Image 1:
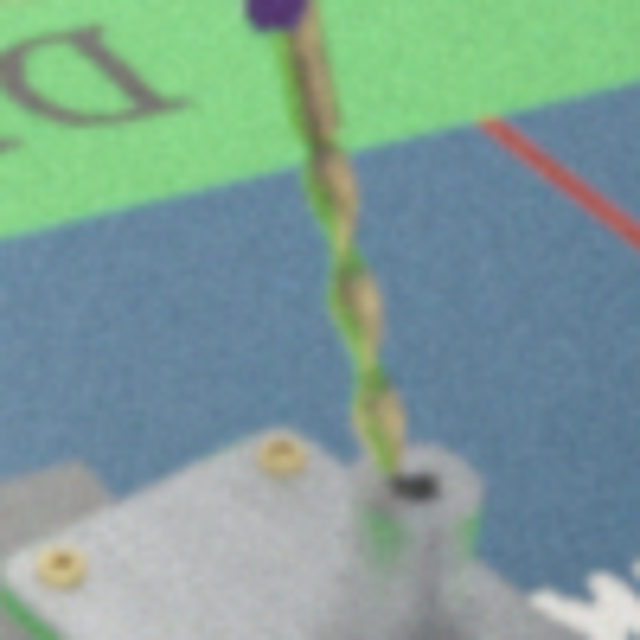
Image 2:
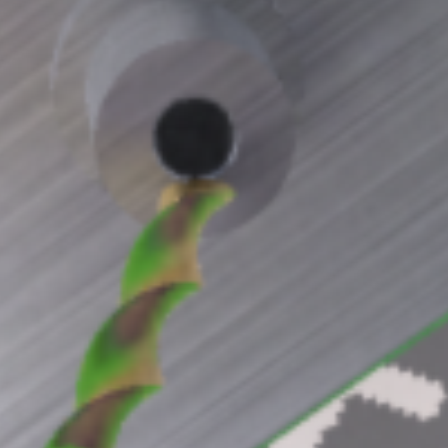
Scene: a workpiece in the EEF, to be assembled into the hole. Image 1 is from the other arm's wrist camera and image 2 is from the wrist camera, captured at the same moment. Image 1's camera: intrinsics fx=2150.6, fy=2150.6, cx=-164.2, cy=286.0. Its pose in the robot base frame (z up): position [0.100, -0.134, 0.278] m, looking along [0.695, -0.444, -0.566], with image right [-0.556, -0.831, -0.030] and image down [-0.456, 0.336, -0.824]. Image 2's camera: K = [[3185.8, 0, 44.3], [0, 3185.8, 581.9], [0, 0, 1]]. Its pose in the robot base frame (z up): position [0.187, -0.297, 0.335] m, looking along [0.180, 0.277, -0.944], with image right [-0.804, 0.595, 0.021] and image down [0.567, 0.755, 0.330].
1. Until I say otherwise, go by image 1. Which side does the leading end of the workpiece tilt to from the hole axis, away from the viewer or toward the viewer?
toward
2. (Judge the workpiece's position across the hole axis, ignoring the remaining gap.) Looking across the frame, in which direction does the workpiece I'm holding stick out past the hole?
To the left.
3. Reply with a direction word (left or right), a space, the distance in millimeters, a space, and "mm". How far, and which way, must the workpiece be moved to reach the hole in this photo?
right 2.7 mm
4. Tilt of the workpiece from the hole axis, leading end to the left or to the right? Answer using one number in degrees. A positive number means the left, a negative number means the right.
-18
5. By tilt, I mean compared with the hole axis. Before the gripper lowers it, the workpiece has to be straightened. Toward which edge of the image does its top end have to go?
Right
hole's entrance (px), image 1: (416, 483)
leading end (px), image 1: (387, 465)
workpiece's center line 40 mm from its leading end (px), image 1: (300, 48)
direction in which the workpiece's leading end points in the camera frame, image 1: [0.27, 0.91, 0.31]
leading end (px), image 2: (197, 195)
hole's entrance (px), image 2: (195, 139)
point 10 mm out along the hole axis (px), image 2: (206, 175)
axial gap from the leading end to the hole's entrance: 2.2 mm
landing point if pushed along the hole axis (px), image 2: (195, 186)
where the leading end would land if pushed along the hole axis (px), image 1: (384, 484)
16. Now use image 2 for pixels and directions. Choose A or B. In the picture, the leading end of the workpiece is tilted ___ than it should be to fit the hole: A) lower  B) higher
B
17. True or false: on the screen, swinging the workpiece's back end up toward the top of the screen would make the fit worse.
False
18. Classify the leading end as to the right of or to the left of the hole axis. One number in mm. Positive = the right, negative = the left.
0.0
